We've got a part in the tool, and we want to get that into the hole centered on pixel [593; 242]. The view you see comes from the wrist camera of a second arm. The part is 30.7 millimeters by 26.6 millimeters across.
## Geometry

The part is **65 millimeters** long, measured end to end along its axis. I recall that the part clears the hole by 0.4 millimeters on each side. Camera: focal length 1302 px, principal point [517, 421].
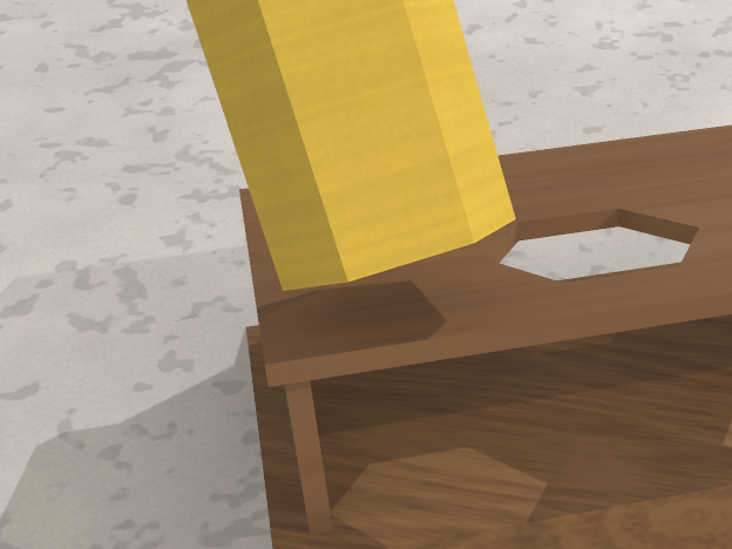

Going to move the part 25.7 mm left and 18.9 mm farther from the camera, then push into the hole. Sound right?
No. That move goes the wrong way. Swing the part's back end 12 degrees right and 13 degrees closer to the camera, pivoting on its tip. Shift the part 25.7 mm right and 18.9 mm farther from the camera. Then slide it straight in.
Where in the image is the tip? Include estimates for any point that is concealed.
[400, 254]
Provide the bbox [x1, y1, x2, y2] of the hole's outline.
[488, 210, 697, 280]
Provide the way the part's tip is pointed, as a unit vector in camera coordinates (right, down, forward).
[0.28, 0.93, 0.24]
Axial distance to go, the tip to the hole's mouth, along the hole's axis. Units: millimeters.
7.0 mm
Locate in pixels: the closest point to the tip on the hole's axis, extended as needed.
[591, 194]
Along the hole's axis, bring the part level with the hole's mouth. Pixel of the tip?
[406, 306]
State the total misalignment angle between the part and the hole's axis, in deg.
17 degrees
